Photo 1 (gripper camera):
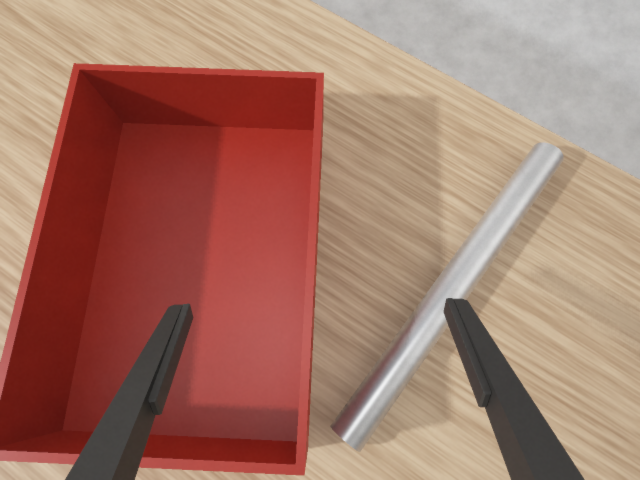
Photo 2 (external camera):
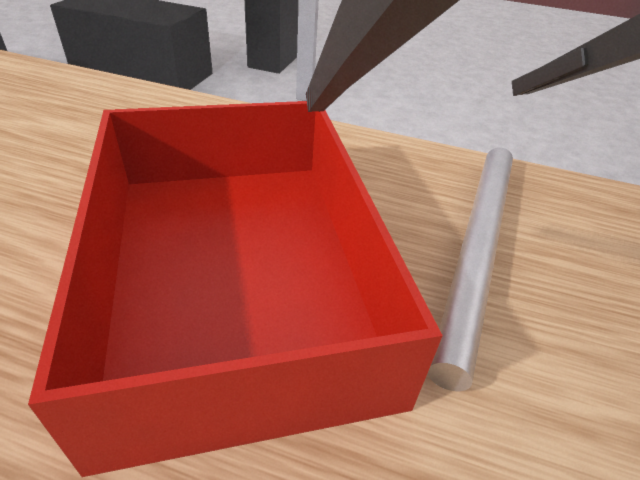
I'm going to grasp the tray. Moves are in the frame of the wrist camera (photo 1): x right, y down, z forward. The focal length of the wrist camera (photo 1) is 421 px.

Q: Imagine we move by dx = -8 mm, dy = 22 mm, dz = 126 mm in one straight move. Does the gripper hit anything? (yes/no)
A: yes
